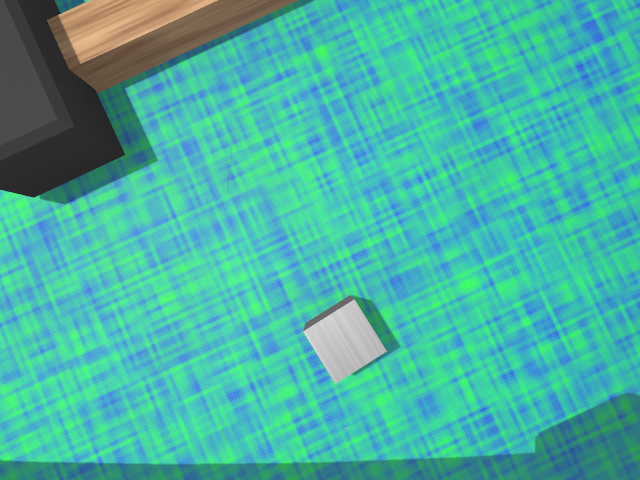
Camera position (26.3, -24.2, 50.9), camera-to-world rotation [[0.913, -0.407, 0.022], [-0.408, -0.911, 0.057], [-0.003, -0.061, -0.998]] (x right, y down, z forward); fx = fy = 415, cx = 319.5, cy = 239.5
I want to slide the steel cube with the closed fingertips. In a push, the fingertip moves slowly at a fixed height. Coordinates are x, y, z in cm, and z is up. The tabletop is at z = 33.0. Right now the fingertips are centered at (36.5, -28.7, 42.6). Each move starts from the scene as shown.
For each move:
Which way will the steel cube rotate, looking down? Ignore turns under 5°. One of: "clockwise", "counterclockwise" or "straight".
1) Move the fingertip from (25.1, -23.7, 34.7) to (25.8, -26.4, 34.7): straight
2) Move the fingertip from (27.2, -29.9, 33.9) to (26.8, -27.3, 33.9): counterclockwise
